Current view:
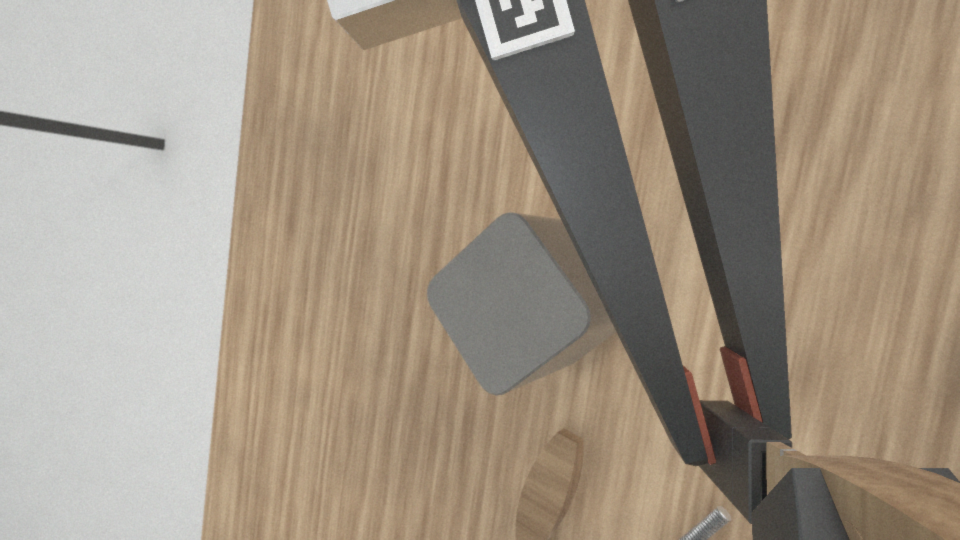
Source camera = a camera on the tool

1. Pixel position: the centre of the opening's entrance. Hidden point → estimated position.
(771, 483)
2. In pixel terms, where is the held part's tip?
(772, 469)
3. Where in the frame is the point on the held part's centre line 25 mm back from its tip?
(860, 524)
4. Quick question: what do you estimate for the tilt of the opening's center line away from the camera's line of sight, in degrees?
28 deg
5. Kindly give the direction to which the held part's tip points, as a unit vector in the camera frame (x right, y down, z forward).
[0.00, 0.03, 1.00]
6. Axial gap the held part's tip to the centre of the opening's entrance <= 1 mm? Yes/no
Yes
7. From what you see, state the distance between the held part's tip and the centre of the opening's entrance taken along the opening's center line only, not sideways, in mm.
1 mm
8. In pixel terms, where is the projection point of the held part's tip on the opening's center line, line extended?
(772, 484)
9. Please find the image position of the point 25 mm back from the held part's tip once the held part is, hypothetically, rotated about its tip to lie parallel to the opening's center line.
(847, 529)
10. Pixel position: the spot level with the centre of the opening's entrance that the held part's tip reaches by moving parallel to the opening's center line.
(771, 468)
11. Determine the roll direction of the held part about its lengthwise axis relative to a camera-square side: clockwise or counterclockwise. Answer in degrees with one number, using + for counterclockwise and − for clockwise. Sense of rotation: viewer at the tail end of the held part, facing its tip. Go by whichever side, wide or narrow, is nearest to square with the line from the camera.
32
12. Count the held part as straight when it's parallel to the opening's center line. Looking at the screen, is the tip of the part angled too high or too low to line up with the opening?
Too low
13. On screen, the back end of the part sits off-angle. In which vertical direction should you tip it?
Down
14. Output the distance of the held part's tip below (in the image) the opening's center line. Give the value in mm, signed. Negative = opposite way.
-3
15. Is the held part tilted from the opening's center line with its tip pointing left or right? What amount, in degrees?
Left, 4 deg
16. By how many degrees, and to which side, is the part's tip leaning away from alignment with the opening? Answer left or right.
4 degrees, left
